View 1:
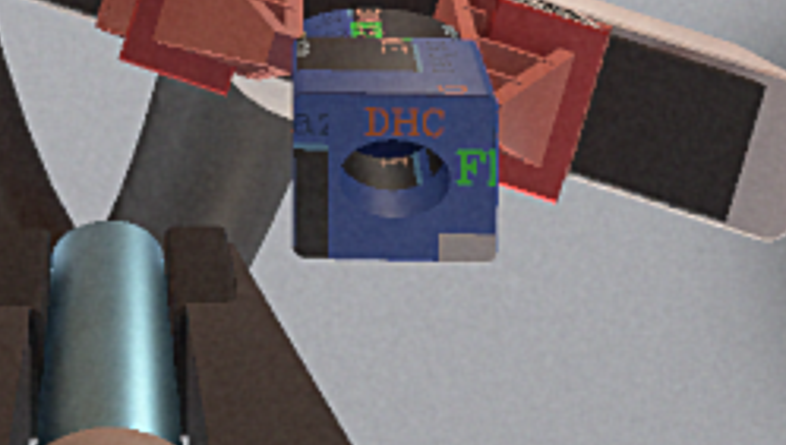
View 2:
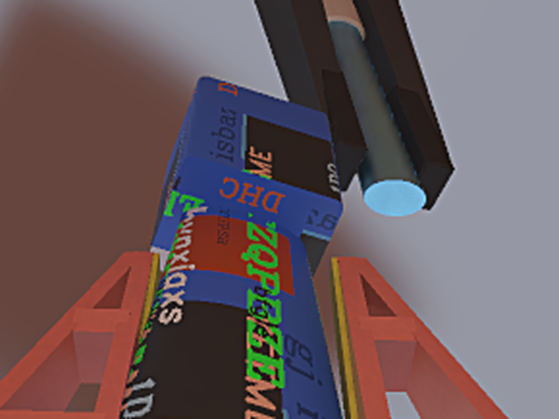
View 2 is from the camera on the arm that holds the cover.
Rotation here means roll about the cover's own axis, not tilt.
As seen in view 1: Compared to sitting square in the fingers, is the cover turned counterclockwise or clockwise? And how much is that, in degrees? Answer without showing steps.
Counterclockwise, 18 deg
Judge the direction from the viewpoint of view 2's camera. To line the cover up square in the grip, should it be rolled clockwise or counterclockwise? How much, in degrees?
Counterclockwise, 18 deg
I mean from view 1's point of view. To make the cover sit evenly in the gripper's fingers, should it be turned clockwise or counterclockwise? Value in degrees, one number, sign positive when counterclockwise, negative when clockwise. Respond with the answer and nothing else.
-18
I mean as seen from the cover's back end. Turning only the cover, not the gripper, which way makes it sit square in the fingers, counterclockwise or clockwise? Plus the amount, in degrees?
Counterclockwise, 18 deg
